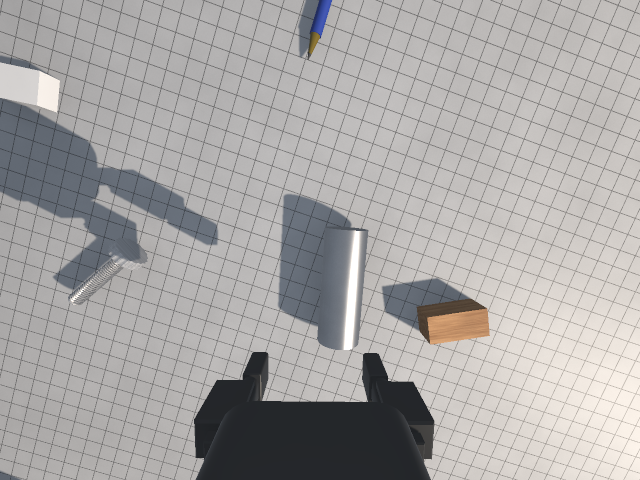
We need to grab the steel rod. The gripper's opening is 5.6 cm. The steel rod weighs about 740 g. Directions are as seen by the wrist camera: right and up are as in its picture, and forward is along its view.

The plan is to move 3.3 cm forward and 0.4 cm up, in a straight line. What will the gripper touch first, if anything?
Nothing

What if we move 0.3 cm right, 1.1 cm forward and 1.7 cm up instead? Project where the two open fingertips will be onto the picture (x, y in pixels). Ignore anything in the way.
(277, 330) and (365, 331)

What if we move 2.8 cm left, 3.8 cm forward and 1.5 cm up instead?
(239, 321) and (316, 322)
